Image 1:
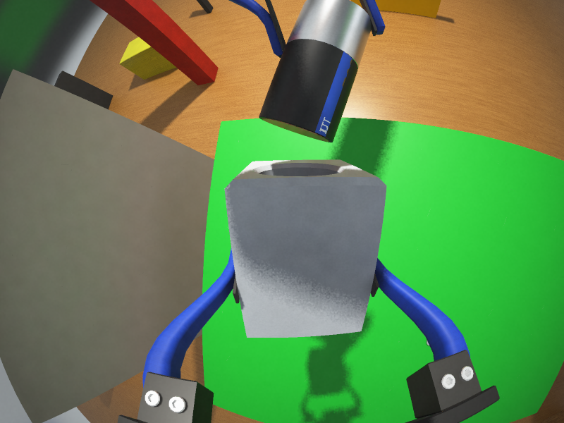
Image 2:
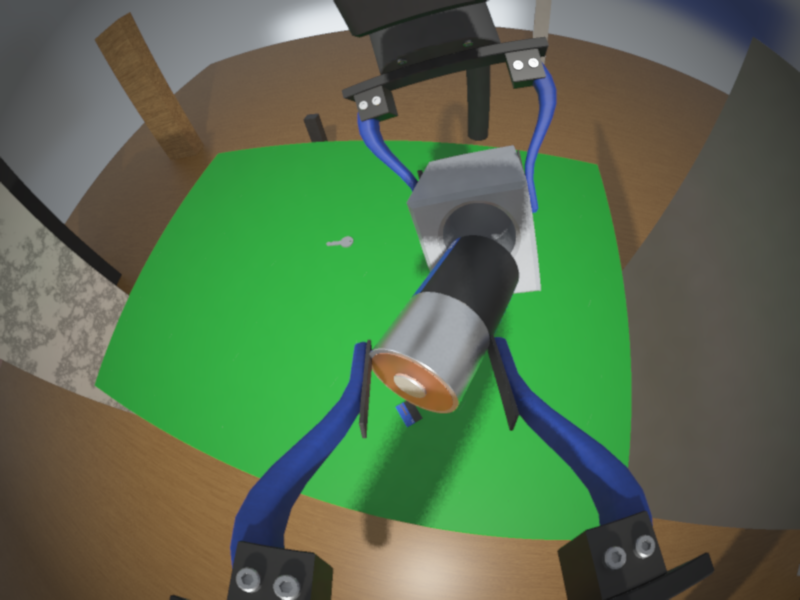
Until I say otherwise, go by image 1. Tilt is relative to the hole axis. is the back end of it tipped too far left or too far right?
right
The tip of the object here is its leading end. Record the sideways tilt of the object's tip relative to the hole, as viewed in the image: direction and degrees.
Left, 20°
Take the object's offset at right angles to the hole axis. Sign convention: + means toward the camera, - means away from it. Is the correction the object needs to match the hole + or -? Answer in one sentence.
The correction is +.
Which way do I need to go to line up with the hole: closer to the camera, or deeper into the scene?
Closer to the camera.
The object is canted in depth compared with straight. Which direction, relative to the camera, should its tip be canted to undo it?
Away from the camera
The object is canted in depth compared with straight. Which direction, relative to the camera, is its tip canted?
Toward the camera
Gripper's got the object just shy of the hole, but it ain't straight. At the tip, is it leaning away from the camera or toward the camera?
Toward
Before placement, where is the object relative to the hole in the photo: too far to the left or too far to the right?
It's too far to the left.
